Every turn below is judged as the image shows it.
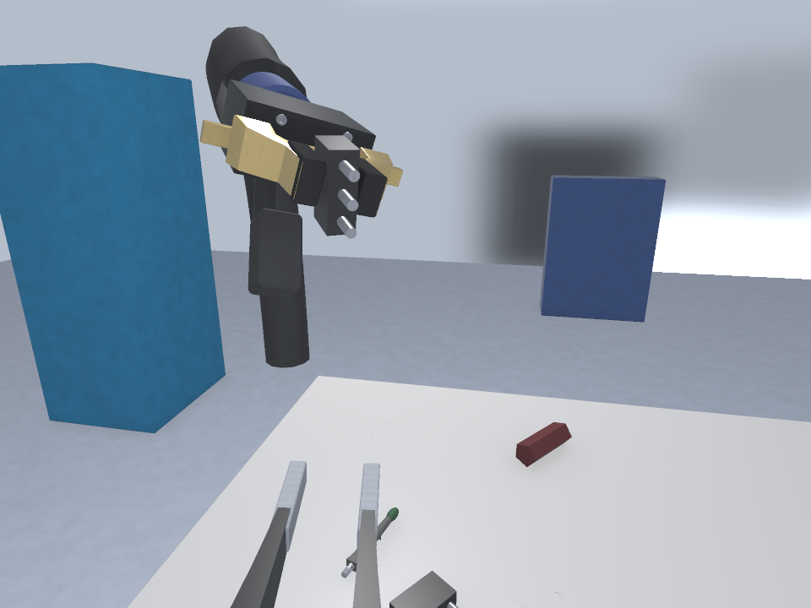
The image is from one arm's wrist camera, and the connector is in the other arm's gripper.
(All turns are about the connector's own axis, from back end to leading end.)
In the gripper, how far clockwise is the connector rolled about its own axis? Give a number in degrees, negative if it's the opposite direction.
-14.1
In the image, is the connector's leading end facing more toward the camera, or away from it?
toward
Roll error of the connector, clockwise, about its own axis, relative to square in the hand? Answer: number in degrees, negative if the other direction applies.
-14.1
